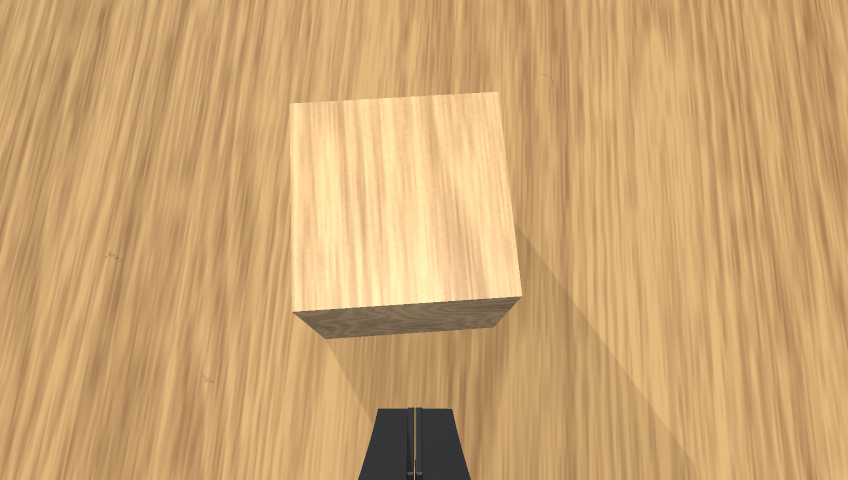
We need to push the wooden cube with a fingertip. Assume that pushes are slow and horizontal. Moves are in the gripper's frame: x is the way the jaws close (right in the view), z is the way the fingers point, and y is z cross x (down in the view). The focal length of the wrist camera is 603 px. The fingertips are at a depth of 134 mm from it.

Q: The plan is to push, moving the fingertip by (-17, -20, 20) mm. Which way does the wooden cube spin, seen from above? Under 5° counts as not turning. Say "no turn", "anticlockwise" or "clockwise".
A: clockwise

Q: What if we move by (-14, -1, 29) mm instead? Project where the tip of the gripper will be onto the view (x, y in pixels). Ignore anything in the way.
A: (361, 334)

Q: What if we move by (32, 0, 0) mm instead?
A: (556, 419)
